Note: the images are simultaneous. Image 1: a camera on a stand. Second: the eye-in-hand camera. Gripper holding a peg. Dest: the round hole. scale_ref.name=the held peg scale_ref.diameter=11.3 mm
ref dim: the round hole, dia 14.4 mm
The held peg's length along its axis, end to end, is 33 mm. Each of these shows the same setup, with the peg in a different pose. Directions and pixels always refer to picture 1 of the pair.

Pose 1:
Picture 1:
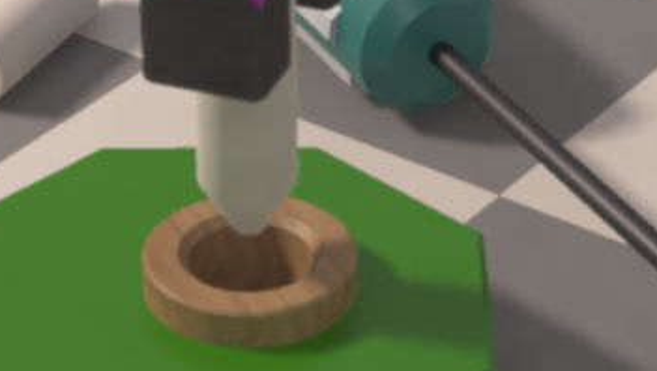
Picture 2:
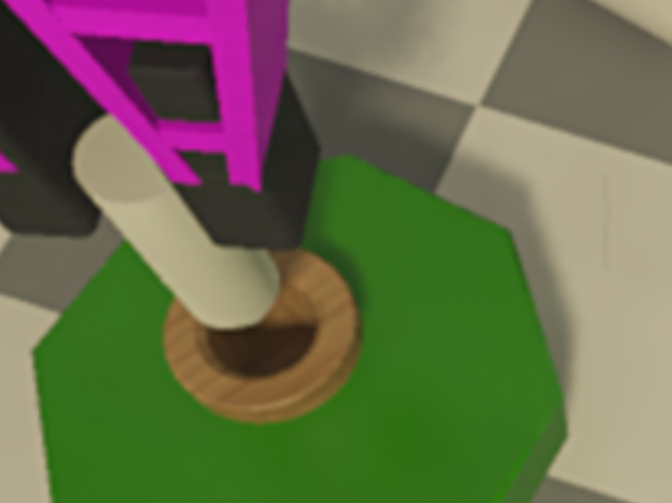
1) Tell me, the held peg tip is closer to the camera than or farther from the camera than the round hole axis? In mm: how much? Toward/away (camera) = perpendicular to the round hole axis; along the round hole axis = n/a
0.0 mm
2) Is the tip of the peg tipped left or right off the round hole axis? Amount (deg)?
0°
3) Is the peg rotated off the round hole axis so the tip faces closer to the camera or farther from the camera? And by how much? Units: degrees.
0°
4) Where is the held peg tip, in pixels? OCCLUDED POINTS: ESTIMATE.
x=249, y=226
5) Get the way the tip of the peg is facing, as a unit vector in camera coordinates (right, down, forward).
[0.03, 0.86, 0.51]

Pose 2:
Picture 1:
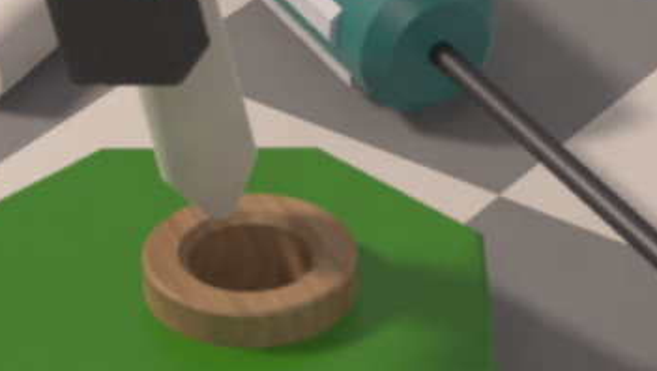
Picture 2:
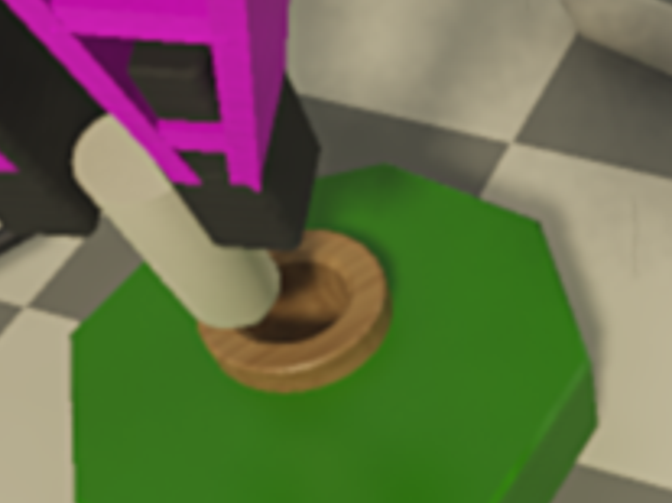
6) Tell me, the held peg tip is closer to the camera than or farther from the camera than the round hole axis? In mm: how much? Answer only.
Farther, 4.9 mm
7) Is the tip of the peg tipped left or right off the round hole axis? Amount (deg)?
Right, 12°
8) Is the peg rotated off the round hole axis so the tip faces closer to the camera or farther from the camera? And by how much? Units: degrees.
Closer, 1°
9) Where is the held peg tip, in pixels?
x=222, y=210
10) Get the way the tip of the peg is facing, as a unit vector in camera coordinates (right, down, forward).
[0.23, 0.85, 0.48]

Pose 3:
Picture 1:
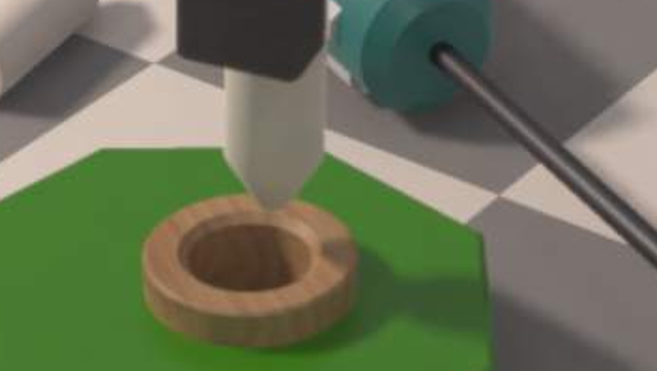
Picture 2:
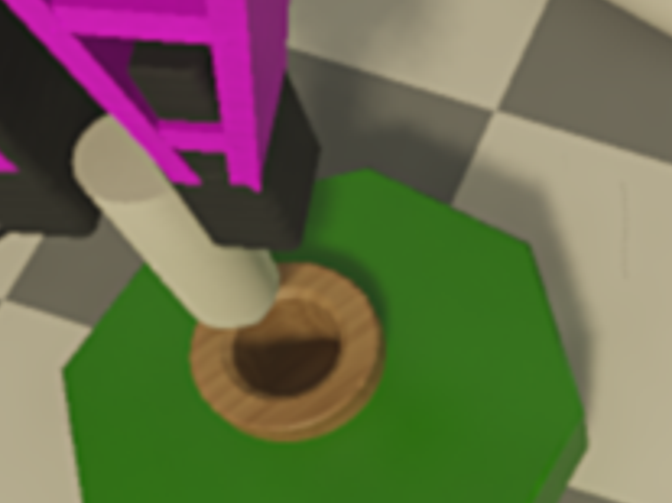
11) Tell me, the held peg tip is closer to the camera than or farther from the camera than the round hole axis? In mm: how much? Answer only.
Farther, 1.9 mm
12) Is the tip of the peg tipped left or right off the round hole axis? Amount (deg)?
Left, 2°
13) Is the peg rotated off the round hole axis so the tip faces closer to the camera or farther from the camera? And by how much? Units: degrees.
Farther, 1°
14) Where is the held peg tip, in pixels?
x=273, y=201
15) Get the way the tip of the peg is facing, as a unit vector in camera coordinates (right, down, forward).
[0.00, 0.84, 0.54]
